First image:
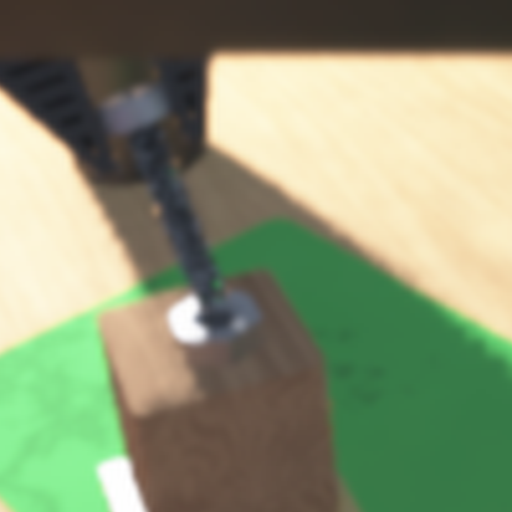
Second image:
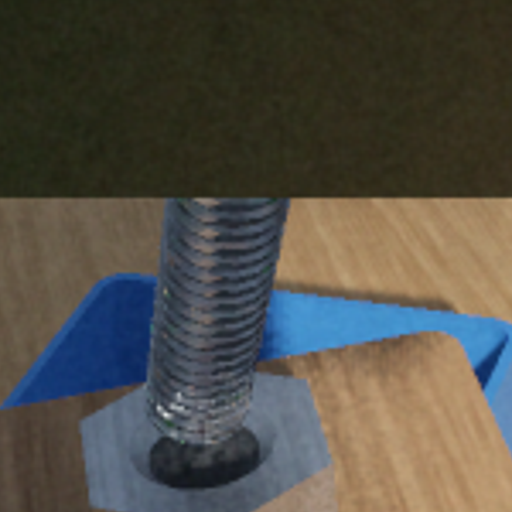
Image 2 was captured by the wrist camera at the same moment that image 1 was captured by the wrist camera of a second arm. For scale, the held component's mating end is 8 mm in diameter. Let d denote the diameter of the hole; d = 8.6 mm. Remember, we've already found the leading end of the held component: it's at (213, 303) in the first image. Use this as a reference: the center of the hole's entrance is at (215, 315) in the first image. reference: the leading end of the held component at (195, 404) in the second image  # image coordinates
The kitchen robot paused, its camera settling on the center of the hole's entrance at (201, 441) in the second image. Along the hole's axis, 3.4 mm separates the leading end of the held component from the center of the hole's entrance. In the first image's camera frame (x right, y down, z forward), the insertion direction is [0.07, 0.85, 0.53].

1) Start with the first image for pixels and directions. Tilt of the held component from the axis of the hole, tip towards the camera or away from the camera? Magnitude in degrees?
towards, 17°
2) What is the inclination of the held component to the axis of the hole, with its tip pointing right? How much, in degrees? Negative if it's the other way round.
13
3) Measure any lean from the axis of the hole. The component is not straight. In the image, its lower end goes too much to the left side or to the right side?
right
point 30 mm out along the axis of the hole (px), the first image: (196, 195)
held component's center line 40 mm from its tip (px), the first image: (143, 132)
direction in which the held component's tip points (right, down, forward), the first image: [0.34, 0.90, 0.28]
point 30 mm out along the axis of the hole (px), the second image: (144, 88)
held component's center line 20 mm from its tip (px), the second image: (222, 229)
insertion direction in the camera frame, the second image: [0.19, 0.77, 0.61]
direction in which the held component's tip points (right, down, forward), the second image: [0.00, 0.55, 0.83]
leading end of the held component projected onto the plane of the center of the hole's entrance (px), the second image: (201, 439)
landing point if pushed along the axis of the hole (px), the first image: (215, 316)
